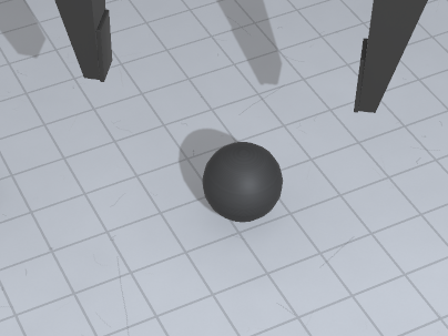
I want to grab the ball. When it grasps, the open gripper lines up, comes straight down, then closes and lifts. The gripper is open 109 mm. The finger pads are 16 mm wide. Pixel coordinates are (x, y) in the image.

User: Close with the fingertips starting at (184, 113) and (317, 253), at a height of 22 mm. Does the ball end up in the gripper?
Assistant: Yes
